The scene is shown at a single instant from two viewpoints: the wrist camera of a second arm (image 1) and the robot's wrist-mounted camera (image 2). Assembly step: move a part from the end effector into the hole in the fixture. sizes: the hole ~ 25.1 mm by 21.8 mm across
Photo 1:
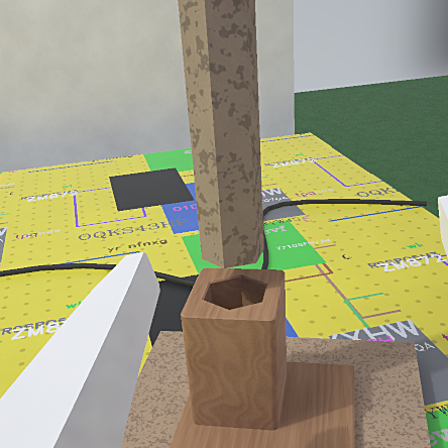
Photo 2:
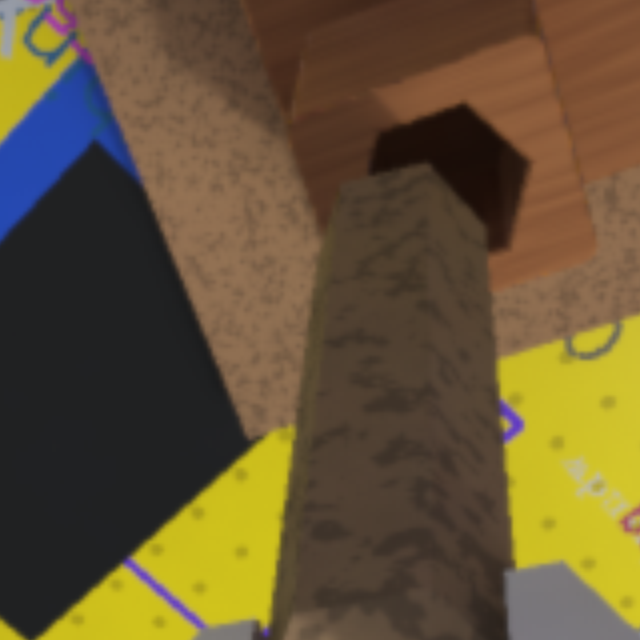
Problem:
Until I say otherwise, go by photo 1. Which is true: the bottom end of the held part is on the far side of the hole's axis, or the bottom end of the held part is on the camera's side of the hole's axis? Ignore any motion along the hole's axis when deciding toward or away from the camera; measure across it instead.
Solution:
far side

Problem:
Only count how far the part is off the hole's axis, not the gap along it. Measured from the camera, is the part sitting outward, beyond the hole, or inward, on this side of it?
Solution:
Outward

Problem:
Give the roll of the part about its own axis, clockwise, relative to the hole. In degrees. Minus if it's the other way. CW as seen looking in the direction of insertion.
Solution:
+6

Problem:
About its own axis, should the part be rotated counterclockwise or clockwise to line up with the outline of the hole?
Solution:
counterclockwise
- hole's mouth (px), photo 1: (235, 291)
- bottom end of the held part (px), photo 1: (233, 253)
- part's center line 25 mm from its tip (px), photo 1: (229, 190)
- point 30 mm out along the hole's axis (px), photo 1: (230, 216)
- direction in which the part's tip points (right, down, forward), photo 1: [0.06, 0.87, 0.48]
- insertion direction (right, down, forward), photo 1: [0.06, 0.87, 0.48]
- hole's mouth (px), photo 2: (443, 191)
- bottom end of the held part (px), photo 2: (399, 246)
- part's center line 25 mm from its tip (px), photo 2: (397, 314)
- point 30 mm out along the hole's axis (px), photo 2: (446, 267)
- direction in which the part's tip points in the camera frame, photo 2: [0.08, -0.59, 0.80]
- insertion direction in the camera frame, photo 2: [0.08, -0.59, 0.80]
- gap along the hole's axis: 12.1 mm
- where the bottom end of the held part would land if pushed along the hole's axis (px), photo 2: (400, 216)
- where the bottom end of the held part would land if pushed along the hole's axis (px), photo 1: (234, 282)

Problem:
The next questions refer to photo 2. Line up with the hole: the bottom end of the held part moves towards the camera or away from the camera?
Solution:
towards

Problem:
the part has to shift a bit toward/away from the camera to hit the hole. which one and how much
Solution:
toward, 3.4 mm
